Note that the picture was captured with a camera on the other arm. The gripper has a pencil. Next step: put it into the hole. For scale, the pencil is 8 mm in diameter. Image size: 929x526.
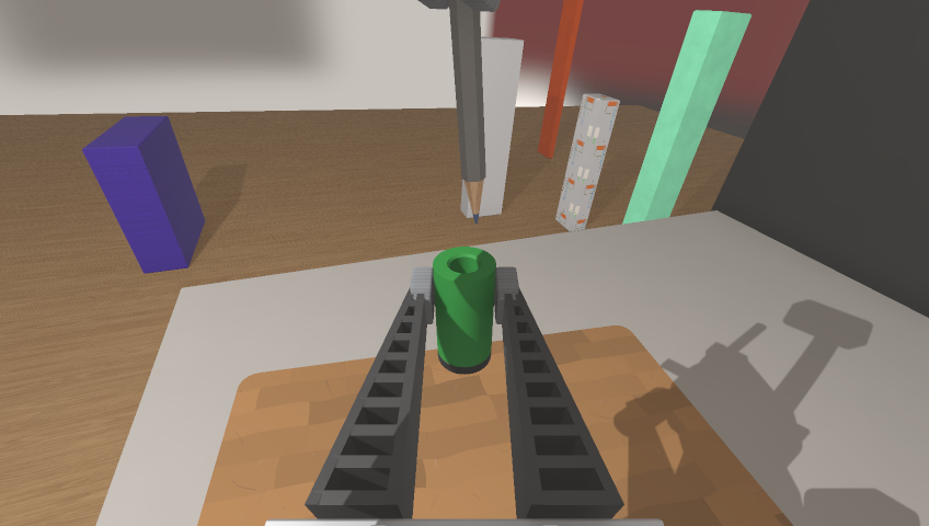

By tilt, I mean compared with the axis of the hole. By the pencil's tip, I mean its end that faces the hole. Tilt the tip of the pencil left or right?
Left

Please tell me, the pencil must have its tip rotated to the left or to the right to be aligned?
To the left.

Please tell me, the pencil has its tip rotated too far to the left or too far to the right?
Too far to the right.

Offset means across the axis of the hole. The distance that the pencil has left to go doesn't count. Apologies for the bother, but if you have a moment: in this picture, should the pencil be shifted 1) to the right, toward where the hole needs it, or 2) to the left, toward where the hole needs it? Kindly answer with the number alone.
2

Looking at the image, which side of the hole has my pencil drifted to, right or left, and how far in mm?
Right, 4.2 mm
